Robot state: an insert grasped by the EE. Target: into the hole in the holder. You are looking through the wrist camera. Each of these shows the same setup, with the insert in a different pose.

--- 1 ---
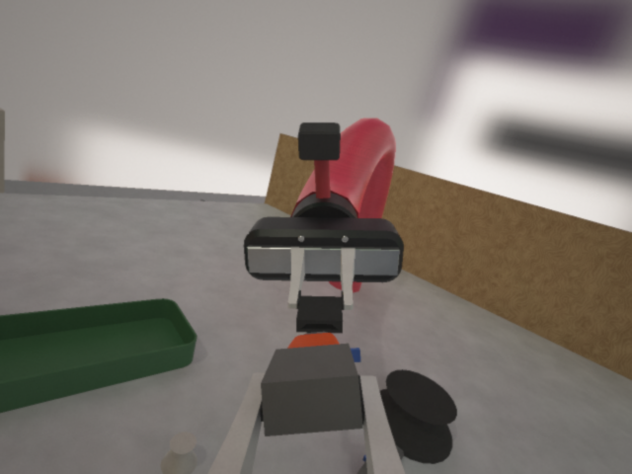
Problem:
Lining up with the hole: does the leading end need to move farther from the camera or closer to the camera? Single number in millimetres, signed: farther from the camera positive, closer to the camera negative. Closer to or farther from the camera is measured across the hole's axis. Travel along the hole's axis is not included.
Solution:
+3
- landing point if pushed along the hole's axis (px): [316, 321]
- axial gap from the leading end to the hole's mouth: 11 mm

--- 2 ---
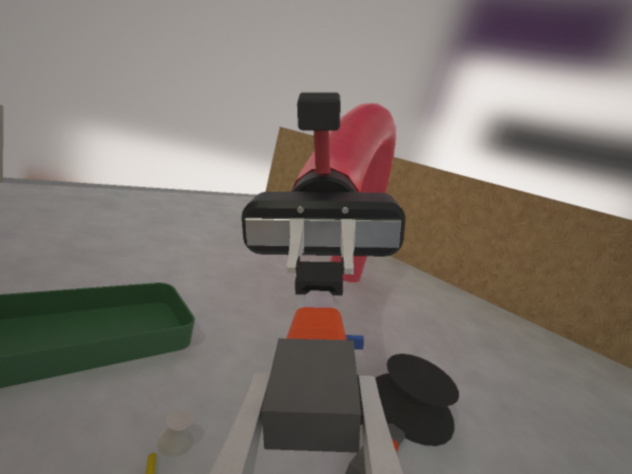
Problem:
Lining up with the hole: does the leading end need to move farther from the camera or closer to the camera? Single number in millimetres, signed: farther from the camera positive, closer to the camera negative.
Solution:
+2
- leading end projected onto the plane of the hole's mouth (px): [320, 284]
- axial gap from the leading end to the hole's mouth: 9 mm
